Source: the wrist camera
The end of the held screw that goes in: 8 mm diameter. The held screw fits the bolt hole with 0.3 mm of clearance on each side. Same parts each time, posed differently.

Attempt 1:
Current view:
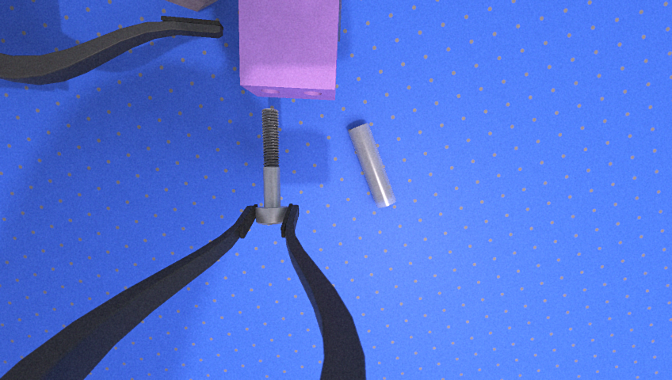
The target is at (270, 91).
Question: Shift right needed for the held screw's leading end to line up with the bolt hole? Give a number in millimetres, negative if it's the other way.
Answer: 0.0
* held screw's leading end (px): (270, 110)

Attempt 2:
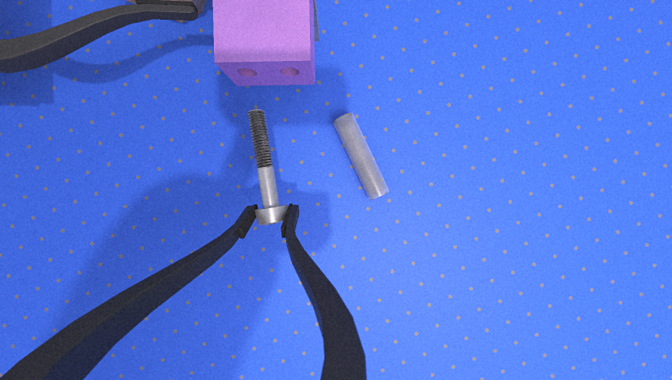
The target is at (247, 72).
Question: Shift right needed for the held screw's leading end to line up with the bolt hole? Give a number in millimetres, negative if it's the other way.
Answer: -3.5
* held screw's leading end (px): (256, 111)

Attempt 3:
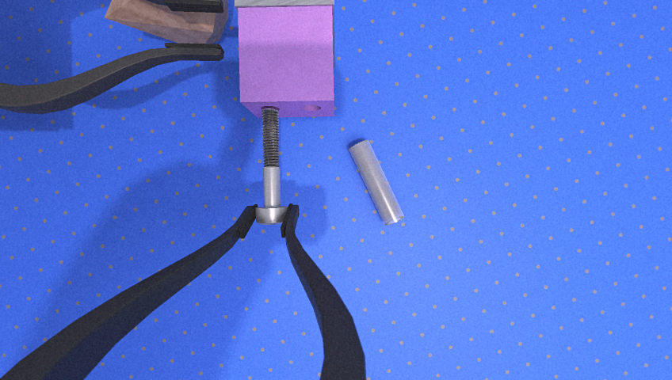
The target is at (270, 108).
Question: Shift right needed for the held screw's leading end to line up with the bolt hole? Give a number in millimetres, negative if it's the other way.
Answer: 0.0
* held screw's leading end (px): (270, 110)

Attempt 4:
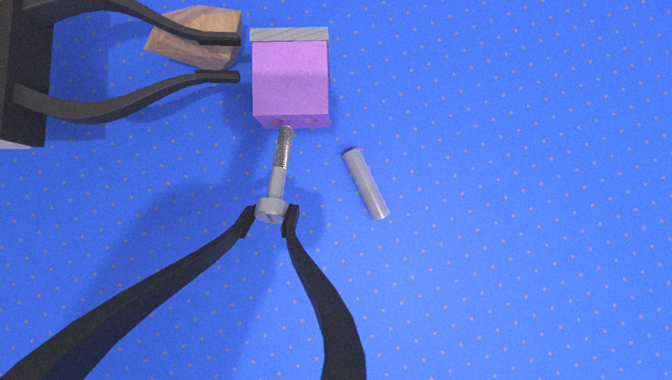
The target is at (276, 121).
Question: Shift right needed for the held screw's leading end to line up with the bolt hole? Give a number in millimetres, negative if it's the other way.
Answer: -5.7
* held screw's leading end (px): (286, 129)

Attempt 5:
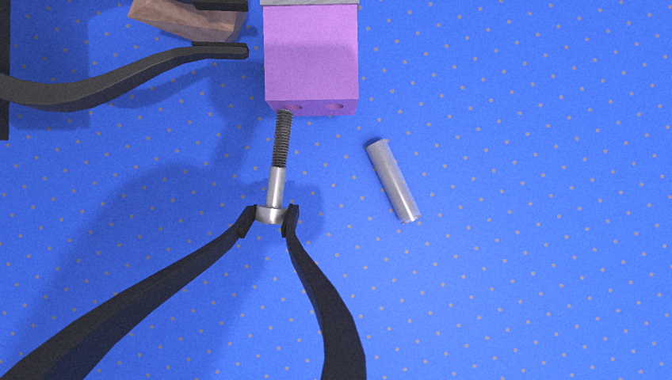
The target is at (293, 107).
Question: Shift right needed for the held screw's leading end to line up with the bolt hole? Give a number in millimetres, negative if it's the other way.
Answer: 3.5
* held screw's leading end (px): (285, 111)

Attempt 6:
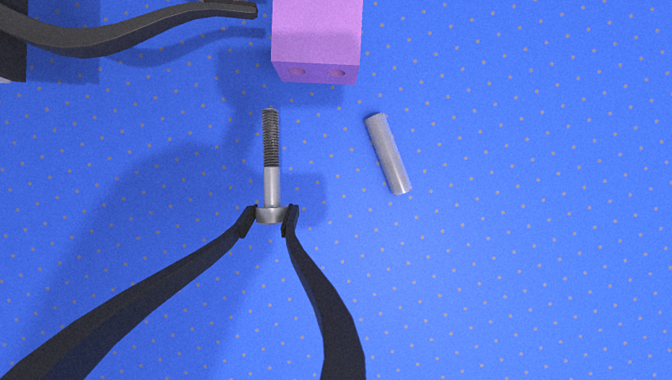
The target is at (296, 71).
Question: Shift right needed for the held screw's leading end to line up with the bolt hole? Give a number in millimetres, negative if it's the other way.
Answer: 11.9
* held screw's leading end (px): (270, 110)

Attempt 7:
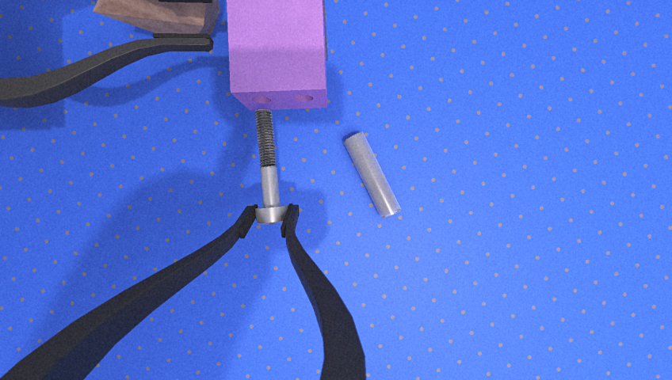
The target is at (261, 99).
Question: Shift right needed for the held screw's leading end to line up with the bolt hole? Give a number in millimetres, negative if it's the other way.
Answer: -0.6
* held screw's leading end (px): (263, 111)

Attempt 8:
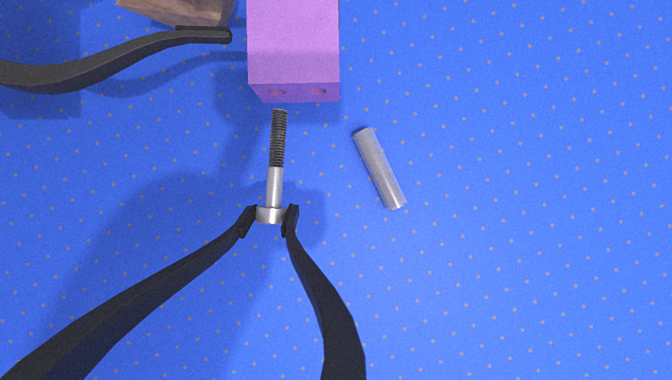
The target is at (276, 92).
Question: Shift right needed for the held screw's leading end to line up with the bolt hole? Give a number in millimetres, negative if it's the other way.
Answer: -1.4
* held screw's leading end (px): (280, 110)
